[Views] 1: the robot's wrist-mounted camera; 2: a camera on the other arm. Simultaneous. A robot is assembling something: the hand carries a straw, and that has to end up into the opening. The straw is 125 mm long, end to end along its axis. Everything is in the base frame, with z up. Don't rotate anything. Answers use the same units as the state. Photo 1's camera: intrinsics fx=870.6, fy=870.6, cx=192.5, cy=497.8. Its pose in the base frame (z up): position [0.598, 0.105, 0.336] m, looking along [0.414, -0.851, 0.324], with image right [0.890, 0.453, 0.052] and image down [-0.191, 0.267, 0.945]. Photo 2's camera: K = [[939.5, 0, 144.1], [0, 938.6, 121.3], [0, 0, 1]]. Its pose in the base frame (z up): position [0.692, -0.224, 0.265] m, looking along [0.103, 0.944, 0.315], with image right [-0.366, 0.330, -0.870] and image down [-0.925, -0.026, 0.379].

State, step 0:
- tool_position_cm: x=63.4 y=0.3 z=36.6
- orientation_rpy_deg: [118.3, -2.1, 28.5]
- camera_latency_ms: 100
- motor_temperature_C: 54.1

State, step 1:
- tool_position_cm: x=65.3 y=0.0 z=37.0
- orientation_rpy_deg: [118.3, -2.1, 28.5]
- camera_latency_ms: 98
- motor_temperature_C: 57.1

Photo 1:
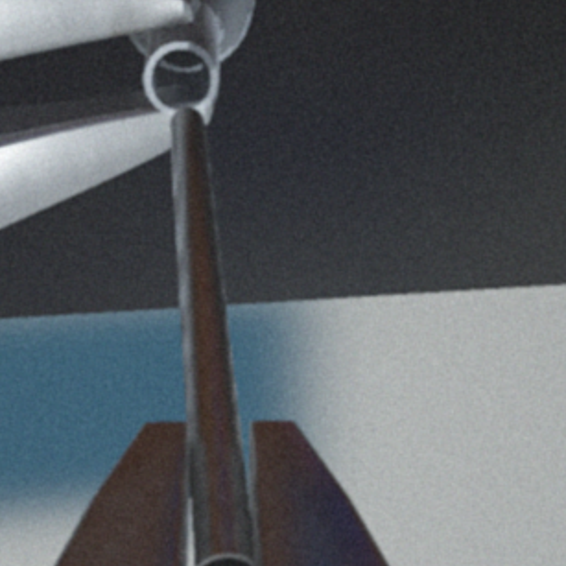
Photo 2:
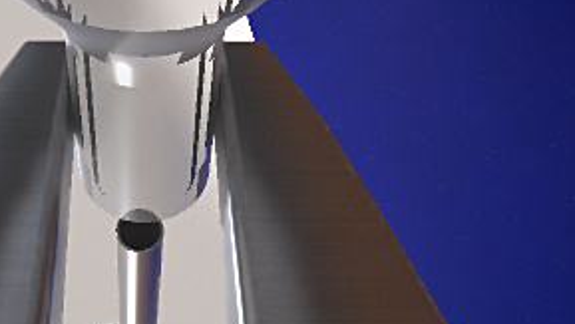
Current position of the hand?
x=65.3 y=0.0 z=37.0
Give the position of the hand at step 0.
x=63.4 y=0.3 z=36.6
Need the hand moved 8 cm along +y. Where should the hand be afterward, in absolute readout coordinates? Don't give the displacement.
x=65.3 y=8.0 z=37.0
